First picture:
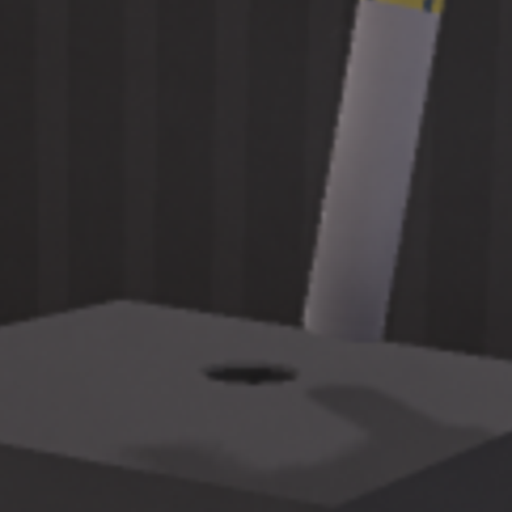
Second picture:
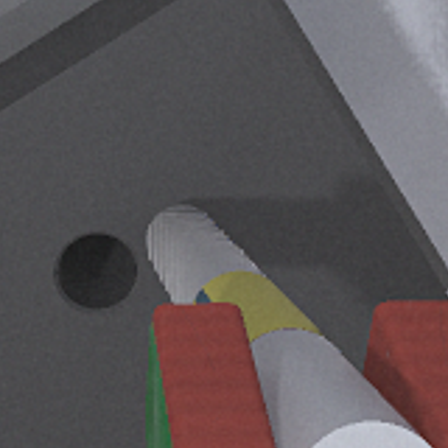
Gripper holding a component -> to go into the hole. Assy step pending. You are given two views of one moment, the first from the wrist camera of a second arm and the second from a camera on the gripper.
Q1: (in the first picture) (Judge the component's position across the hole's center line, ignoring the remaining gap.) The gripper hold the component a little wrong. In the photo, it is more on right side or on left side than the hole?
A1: Right side
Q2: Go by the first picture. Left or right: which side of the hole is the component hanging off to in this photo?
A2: right
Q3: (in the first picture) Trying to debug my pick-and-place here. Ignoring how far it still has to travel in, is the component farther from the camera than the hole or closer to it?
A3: Closer
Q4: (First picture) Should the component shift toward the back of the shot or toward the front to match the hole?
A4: Toward the back
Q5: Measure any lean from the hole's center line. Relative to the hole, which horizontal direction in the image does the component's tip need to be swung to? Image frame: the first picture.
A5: Right
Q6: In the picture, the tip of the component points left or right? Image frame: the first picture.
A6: left
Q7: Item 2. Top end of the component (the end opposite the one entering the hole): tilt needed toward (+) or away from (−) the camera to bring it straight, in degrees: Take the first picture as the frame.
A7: 4°
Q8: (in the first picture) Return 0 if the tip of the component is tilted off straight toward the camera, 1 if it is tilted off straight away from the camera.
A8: 0
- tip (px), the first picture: (341, 334)
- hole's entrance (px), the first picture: (250, 372)
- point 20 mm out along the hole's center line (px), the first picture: (253, 240)
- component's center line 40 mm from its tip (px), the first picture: (389, 64)
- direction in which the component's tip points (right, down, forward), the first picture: [-0.20, 0.97, 0.12]
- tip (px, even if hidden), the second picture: (181, 240)
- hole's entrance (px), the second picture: (97, 273)
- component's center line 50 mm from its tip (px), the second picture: (242, 324)
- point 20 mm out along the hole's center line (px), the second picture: (106, 323)
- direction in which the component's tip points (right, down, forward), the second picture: [-0.01, -0.01, 1.00]
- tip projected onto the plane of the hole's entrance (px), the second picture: (174, 223)
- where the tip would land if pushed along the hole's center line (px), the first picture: (340, 387)
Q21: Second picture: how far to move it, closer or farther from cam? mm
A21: farther, 4.8 mm
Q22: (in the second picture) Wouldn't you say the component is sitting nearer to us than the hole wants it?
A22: Yes
